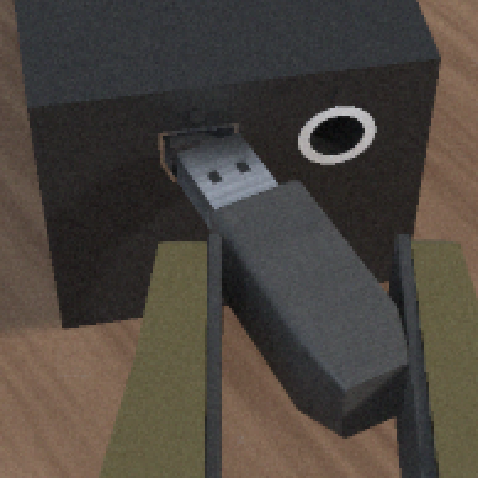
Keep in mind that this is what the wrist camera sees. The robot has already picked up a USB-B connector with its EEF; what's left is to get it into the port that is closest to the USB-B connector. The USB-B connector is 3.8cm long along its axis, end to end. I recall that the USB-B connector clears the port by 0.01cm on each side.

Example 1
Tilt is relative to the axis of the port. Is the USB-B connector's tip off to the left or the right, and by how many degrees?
The left, 16.7°

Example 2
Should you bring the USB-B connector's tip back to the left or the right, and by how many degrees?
The right, 16.7°

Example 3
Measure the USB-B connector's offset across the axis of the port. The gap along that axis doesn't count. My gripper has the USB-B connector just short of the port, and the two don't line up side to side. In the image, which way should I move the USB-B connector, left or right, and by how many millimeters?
Left, 1 mm

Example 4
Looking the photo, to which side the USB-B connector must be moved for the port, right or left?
Left

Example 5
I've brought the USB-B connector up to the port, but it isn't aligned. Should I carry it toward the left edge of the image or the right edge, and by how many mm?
The left edge, 1 mm

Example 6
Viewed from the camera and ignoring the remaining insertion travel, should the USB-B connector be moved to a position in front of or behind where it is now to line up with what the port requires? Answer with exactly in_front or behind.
behind
